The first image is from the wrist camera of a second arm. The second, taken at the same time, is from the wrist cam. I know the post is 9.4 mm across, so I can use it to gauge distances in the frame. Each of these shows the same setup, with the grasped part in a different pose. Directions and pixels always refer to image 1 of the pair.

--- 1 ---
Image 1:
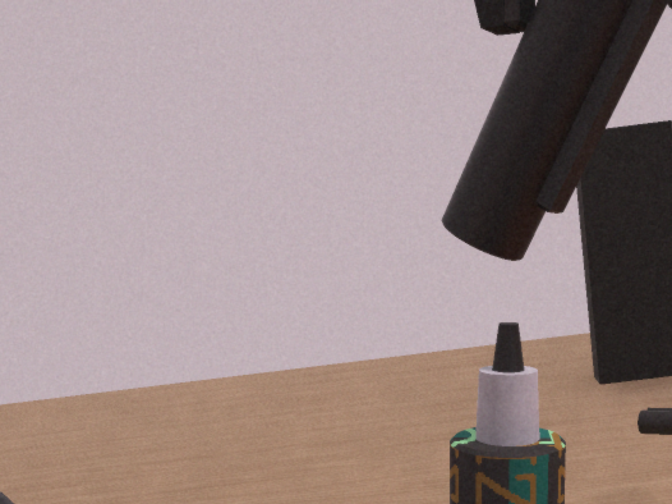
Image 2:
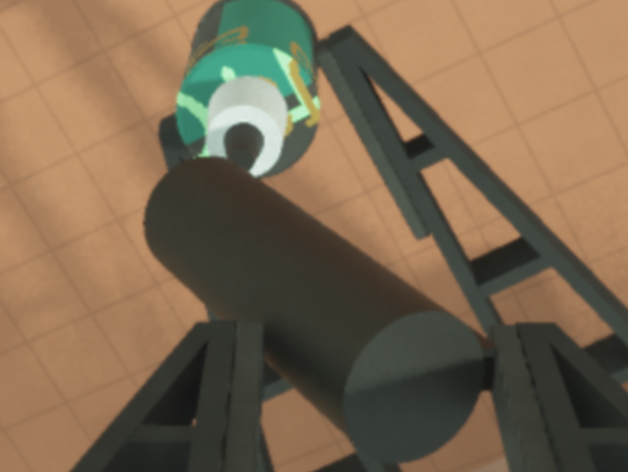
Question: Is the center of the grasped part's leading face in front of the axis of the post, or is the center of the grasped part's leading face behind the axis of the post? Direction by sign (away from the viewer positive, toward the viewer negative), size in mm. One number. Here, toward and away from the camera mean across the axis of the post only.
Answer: 0
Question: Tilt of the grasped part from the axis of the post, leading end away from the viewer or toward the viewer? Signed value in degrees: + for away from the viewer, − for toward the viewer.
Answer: 12
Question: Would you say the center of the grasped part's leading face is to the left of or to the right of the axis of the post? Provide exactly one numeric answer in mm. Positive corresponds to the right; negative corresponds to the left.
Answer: -4

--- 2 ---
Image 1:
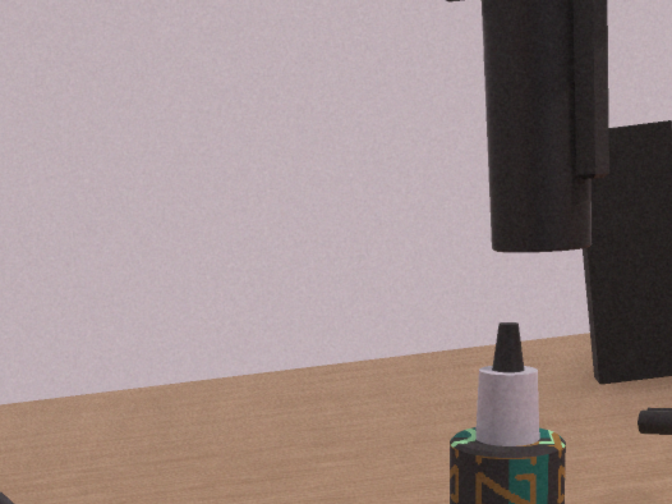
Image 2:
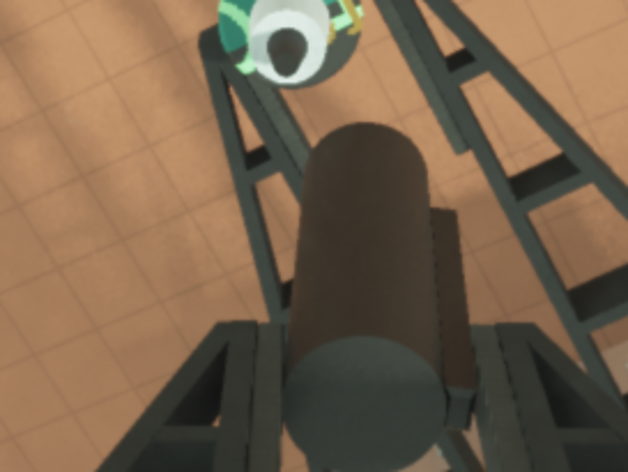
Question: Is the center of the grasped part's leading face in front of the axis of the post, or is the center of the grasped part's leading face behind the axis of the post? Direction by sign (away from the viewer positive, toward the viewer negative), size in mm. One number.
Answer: -11
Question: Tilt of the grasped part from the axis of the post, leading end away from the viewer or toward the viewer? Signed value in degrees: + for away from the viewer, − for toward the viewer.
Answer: 2
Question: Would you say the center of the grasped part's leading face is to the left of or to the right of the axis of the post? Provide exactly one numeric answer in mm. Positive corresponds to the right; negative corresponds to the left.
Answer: 4
